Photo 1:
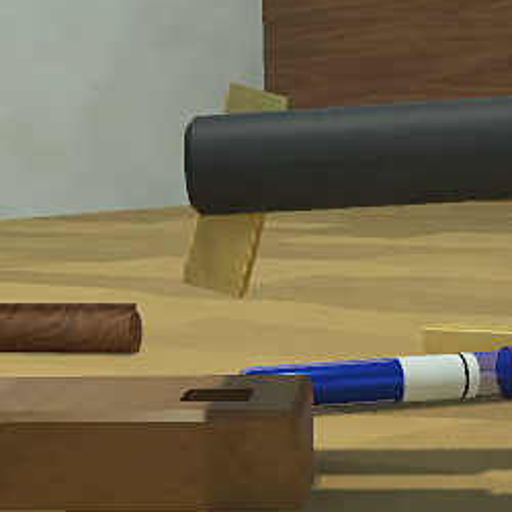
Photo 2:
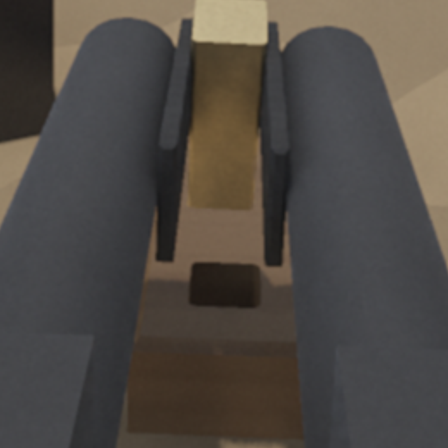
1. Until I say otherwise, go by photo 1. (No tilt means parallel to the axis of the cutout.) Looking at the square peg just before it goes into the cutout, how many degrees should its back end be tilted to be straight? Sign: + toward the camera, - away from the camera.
-2°

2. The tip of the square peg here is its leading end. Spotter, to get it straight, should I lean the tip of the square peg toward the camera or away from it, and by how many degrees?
Toward the camera, 2°

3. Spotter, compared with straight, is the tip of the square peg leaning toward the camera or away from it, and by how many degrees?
Away from the camera, 2°

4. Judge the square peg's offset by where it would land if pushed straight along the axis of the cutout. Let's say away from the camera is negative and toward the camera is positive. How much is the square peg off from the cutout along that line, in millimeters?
+1.2 mm

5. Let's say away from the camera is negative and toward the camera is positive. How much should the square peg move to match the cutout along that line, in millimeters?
-1.2 mm

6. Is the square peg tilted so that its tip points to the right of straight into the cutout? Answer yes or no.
no

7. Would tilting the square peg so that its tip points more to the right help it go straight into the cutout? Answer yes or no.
yes

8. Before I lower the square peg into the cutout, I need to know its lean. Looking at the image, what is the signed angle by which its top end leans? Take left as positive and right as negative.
-16°
